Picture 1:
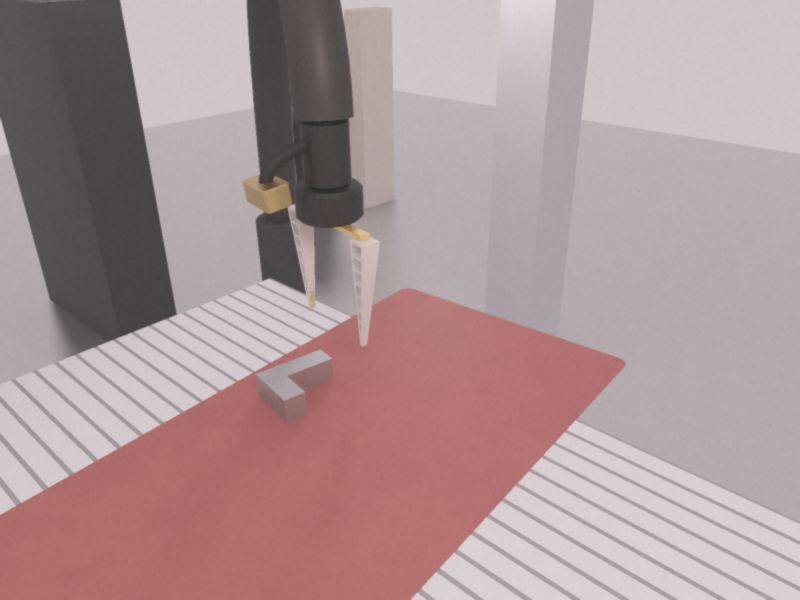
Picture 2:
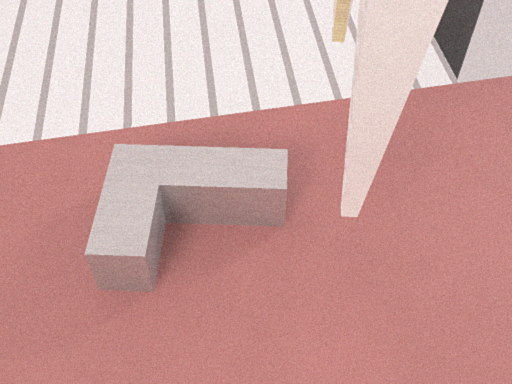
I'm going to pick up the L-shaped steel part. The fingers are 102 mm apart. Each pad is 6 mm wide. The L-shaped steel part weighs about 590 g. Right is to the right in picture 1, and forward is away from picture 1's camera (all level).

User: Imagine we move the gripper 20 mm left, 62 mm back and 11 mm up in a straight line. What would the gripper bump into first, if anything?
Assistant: Nothing
